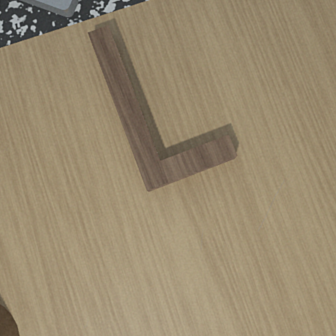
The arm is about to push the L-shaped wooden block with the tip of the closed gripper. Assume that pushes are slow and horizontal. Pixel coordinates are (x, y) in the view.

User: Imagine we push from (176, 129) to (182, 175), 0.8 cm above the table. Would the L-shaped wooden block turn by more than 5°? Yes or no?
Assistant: Yes
